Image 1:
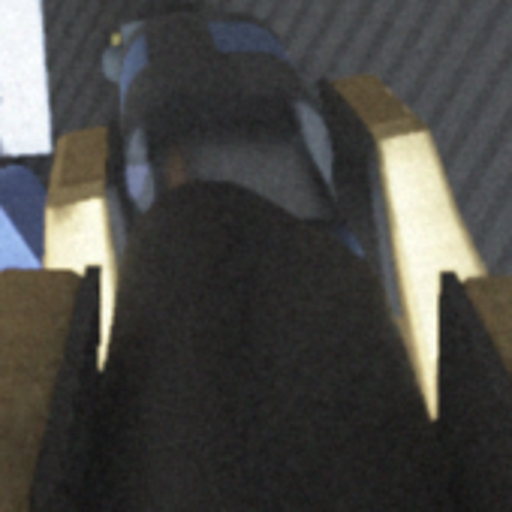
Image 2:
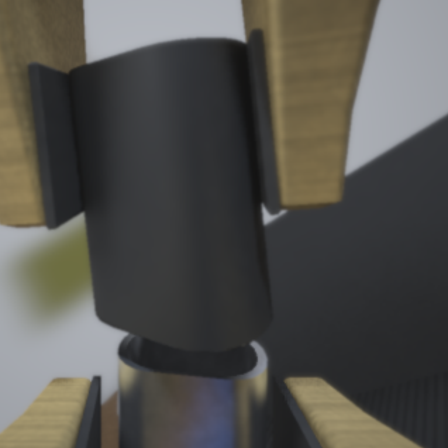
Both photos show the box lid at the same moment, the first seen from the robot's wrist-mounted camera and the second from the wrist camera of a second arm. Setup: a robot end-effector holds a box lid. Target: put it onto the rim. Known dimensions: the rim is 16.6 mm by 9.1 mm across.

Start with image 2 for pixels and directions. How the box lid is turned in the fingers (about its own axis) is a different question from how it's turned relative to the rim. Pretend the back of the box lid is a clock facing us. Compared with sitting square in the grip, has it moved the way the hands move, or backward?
It has moved the way the hands move, 29.5°.

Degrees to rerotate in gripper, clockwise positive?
-29.5°

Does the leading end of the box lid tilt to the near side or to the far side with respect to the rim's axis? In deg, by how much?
Near side, 0.5°

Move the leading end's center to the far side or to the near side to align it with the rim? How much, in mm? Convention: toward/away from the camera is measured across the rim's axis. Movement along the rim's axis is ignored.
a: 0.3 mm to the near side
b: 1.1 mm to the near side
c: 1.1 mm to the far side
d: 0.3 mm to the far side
b

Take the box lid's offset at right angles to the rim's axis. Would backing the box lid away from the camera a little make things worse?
Yes

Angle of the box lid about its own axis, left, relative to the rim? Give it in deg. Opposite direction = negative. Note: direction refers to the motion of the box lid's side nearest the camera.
29.5

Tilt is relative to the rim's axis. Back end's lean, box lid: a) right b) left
b

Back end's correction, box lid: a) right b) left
a

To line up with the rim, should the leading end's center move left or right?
Right

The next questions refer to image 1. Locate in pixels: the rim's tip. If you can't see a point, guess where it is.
(264, 276)

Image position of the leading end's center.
(254, 294)

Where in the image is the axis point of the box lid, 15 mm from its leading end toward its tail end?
(271, 453)

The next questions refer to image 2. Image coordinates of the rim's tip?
(190, 350)

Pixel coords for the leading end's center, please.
(178, 310)

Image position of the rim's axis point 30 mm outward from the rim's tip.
(189, 82)

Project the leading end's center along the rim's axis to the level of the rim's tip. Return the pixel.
(178, 344)

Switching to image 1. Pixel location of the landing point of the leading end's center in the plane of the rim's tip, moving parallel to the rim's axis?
(246, 264)

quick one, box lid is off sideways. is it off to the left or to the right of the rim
to the left

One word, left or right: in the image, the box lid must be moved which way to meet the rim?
right
